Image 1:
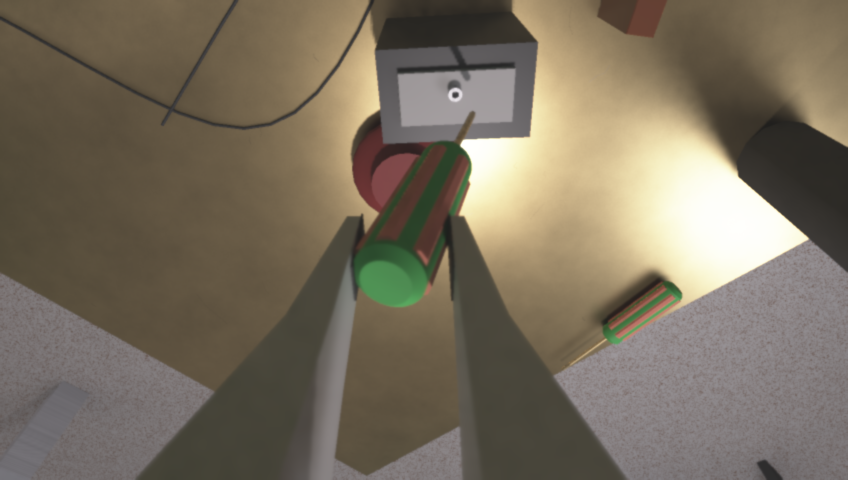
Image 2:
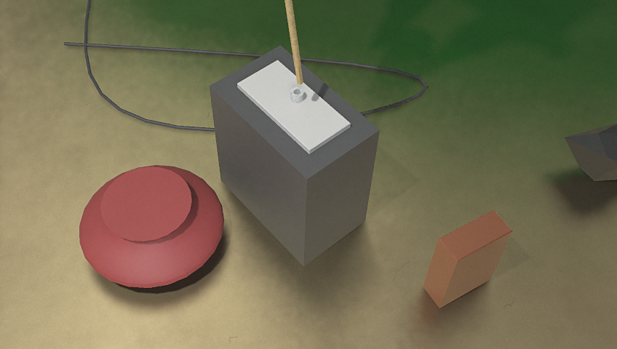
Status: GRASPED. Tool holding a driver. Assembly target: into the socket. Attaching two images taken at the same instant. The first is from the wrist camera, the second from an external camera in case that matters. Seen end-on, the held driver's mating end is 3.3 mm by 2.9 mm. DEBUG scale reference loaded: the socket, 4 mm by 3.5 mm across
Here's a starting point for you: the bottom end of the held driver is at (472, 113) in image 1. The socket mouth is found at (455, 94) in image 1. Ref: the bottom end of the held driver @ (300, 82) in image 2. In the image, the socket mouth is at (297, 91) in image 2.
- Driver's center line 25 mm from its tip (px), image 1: (463, 132)
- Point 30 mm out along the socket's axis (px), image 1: (458, 116)
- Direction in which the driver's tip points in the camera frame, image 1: [0.26, -0.53, 0.81]
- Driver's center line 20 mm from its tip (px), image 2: (295, 47)
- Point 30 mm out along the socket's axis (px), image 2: (297, 48)
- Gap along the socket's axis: 15.5 mm
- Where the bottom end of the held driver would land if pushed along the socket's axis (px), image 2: (299, 104)
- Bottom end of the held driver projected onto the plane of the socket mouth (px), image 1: (470, 103)
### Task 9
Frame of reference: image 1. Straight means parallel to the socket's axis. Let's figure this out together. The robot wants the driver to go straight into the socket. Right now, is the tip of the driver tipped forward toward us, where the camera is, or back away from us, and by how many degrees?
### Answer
Back away from us, 4.6 degrees.
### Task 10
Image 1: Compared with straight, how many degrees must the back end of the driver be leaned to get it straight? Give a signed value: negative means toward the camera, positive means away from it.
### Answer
+4.6°
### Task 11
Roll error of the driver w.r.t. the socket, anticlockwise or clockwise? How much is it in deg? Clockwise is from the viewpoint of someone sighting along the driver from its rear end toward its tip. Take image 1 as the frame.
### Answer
Unclear from this view: somewhere between 32.0 degrees clockwise and 4.0 degrees anticlockwise. A closer look or another angle would help.
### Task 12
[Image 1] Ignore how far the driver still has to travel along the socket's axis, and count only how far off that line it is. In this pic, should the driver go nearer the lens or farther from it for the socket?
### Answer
Nearer
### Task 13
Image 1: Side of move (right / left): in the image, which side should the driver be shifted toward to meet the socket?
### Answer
Left
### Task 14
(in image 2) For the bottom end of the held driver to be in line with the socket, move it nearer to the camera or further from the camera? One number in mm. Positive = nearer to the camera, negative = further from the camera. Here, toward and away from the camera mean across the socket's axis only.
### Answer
-8.5
